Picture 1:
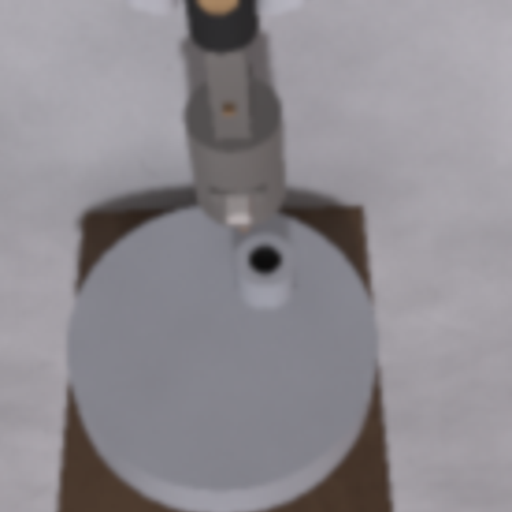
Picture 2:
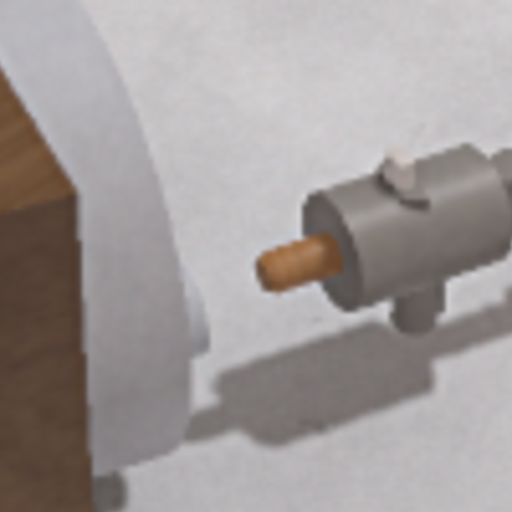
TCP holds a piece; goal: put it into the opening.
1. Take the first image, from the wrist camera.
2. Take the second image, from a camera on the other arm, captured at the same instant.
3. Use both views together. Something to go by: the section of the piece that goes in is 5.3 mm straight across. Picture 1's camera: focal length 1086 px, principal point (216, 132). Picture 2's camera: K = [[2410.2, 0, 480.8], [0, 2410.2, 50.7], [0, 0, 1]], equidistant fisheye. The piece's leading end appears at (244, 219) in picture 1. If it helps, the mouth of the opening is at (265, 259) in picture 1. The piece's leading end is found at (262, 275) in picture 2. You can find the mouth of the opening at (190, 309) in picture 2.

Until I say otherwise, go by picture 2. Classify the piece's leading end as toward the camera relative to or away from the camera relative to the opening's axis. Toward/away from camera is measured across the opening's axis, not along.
away

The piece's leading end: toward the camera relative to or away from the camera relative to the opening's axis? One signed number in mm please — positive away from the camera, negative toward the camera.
4

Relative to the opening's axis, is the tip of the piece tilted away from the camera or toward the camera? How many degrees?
2° toward

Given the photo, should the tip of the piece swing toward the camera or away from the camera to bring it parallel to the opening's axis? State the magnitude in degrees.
2° away
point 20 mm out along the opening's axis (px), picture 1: (265, 197)
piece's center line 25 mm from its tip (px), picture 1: (234, 132)
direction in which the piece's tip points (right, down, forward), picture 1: [0.08, 0.60, 0.79]
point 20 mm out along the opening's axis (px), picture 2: (347, 262)
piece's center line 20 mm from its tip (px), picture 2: (409, 226)
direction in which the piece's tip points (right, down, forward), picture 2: [-0.85, 0.26, -0.46]
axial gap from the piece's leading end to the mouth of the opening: 11 mm
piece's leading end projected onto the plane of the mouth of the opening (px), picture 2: (178, 300)
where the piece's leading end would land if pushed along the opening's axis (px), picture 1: (244, 252)
